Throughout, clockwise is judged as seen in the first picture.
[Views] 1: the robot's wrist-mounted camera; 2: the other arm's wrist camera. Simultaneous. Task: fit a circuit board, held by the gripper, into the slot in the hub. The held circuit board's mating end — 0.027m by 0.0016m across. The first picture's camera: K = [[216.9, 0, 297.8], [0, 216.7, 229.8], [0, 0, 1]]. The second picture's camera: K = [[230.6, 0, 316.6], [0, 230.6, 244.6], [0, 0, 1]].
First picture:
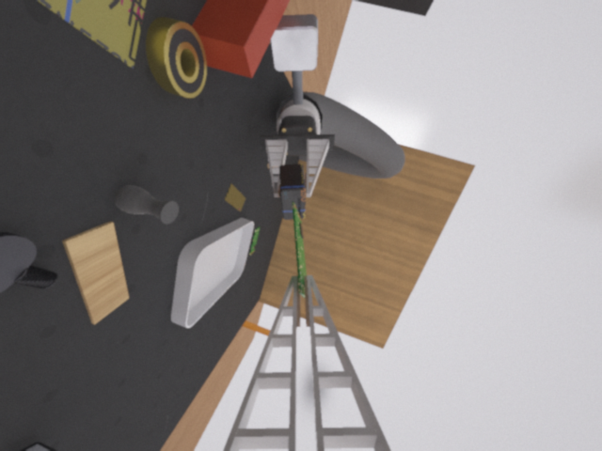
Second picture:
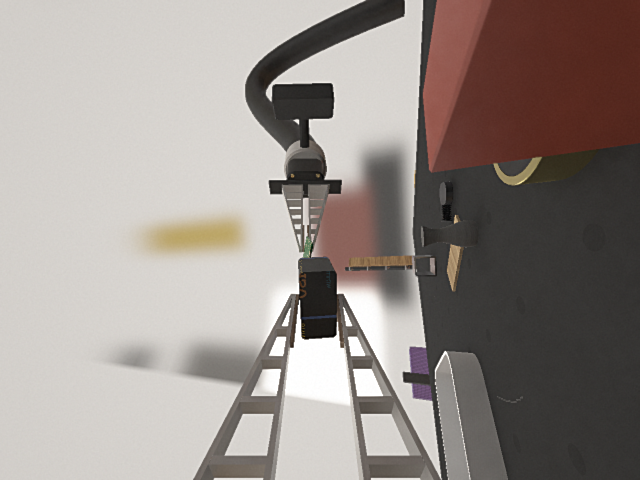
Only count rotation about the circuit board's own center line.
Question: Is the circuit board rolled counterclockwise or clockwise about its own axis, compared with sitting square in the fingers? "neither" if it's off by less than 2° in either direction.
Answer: counterclockwise
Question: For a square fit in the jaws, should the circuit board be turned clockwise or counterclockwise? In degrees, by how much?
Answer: 11° clockwise
